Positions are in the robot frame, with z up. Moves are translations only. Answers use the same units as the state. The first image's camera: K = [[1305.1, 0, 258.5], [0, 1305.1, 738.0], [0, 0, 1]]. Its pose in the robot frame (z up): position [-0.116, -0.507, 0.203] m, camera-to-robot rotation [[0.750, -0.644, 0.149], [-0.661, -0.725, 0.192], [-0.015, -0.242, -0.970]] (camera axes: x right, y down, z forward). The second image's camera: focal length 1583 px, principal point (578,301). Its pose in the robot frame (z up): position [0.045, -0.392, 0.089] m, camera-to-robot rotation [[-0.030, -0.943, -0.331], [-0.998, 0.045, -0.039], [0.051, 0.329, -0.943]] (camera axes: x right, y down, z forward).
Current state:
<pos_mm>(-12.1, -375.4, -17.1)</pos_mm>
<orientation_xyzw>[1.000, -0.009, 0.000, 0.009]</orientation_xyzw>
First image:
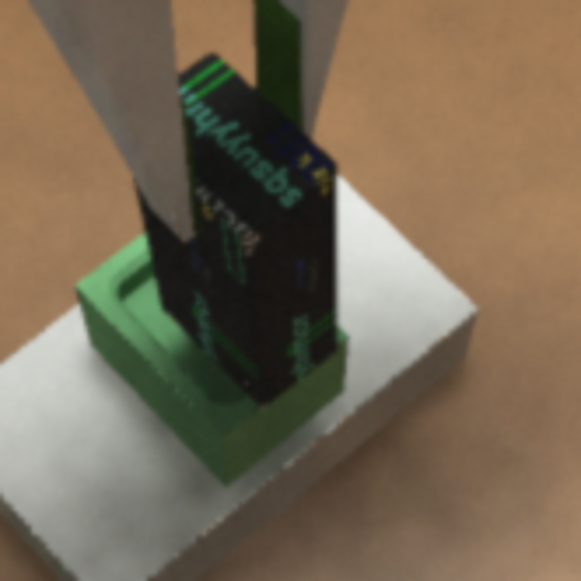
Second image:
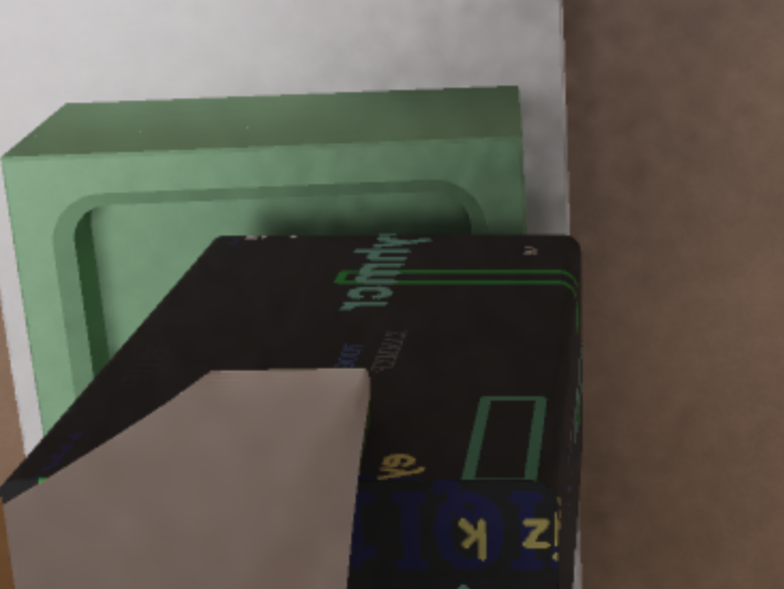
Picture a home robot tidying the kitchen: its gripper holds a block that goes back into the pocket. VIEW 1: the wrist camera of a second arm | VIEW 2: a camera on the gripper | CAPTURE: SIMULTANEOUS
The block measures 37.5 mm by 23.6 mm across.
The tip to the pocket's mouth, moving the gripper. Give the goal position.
(-12.6, -362.2, -25.3)
